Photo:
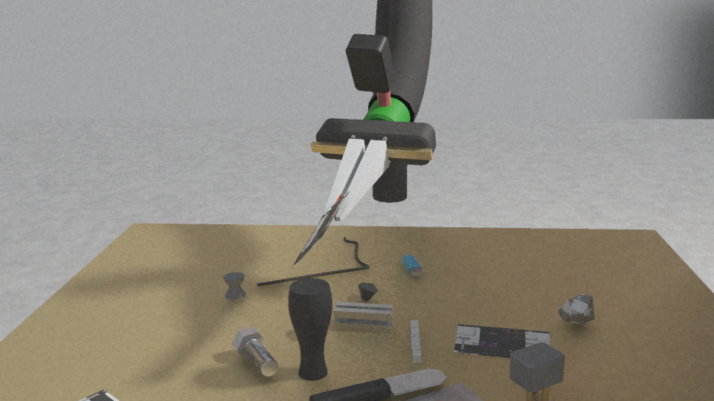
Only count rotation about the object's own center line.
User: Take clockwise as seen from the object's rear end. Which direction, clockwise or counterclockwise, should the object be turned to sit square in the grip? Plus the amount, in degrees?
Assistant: clockwise, 31 deg
